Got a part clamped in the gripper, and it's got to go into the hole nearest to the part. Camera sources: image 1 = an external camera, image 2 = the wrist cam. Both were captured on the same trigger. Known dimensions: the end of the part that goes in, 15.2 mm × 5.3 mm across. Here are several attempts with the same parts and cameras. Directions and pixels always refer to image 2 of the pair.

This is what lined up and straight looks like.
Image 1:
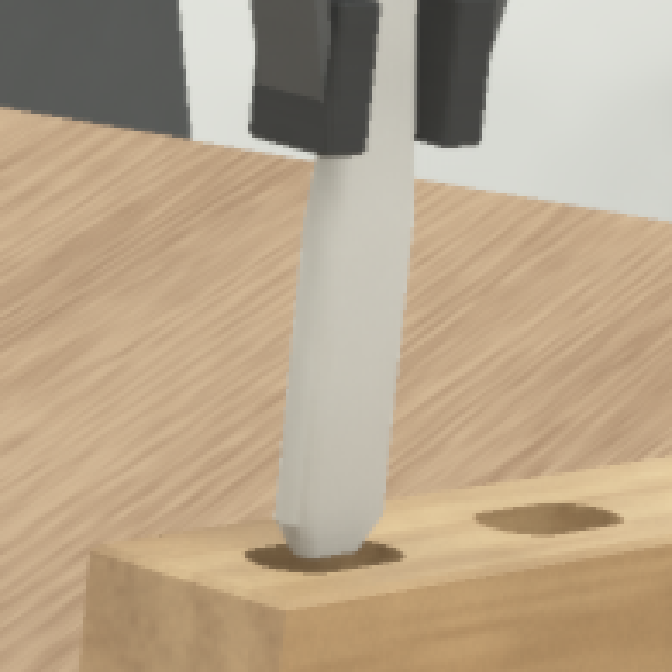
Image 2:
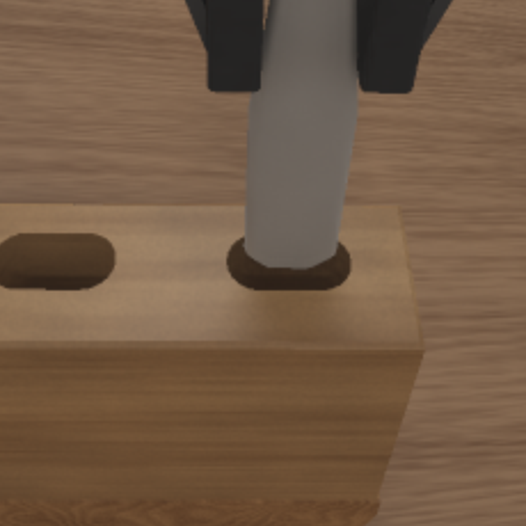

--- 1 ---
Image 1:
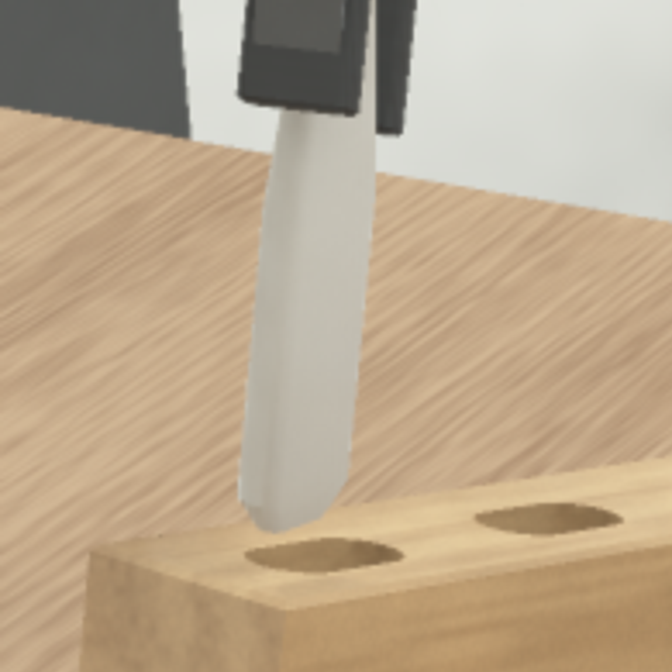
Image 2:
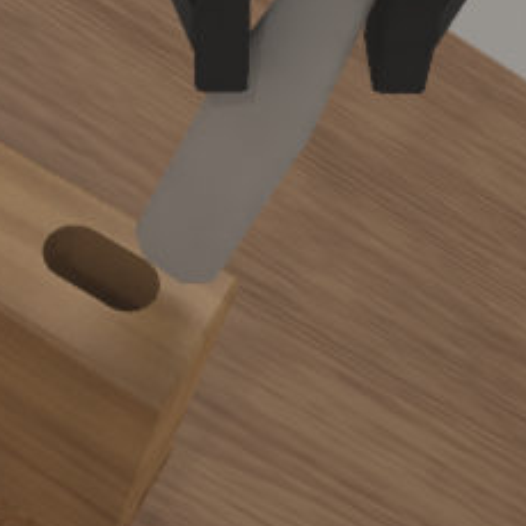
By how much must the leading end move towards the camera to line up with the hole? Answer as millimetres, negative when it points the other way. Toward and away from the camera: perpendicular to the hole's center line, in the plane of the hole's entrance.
-0.5
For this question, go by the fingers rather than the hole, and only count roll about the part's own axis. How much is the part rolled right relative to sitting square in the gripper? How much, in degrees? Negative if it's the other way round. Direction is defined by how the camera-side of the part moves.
-25
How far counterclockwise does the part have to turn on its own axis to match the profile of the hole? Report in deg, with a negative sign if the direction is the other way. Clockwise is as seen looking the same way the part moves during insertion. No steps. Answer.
-1
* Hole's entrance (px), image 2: (101, 266)
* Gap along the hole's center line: 5.7 mm
